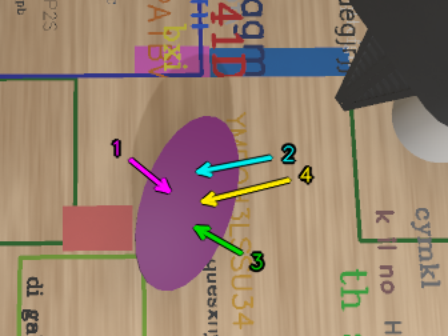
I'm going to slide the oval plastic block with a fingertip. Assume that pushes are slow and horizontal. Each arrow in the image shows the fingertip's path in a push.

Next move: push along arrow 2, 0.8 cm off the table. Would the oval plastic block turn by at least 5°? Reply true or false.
true
